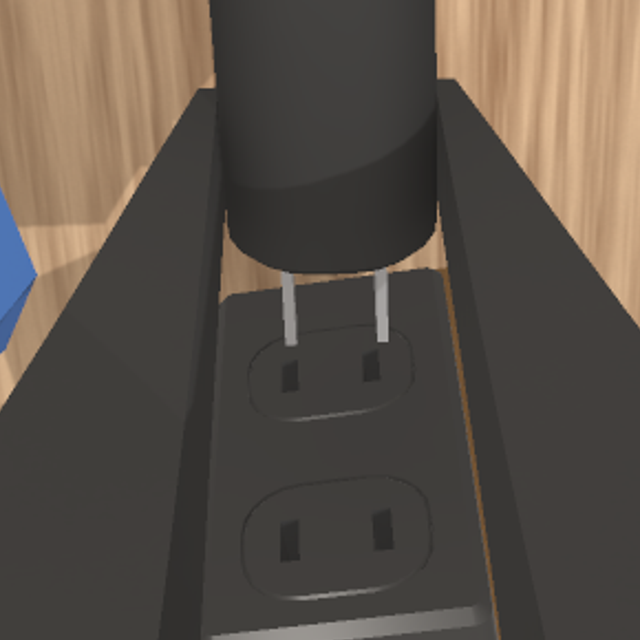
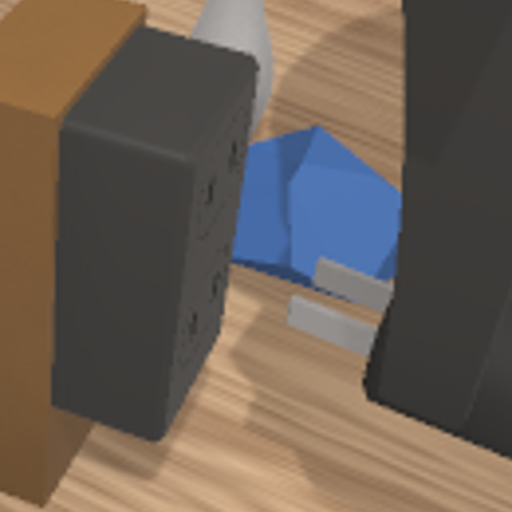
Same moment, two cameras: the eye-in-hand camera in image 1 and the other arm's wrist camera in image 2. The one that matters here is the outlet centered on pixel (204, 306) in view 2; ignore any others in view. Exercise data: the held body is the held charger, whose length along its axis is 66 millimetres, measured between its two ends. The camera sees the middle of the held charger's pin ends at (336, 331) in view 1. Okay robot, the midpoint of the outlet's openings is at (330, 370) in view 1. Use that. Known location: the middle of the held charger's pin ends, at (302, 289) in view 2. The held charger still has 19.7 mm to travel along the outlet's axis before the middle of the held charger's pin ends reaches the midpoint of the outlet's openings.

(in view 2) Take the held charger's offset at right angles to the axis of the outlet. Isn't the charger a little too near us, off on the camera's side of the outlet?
Yes

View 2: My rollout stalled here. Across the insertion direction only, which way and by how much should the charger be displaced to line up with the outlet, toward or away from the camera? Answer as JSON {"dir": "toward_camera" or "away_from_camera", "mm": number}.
{"dir": "away_from_camera", "mm": 14}

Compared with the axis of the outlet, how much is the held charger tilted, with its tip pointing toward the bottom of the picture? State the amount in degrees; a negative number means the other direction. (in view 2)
-5

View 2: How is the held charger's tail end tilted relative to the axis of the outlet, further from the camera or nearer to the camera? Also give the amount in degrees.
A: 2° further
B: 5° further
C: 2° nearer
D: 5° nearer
D

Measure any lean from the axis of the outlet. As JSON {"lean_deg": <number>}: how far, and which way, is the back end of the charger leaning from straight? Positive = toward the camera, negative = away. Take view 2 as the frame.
{"lean_deg": 5}

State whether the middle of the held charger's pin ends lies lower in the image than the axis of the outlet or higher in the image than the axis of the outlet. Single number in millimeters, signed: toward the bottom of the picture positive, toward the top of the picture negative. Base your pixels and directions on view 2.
-9

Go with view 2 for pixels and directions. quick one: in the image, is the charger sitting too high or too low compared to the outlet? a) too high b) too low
a
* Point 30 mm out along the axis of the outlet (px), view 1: (297, 210)
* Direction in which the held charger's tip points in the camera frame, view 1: [0.06, 0.89, 0.45]
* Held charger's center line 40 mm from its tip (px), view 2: (496, 367)
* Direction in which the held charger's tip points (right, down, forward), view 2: [-0.85, -0.34, 0.40]
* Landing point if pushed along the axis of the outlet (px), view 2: (205, 258)
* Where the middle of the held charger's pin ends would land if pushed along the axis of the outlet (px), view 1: (357, 438)

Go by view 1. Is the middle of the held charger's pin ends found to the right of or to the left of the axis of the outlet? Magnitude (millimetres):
Right, 2 mm

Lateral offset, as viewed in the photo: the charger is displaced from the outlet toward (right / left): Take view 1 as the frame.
Right
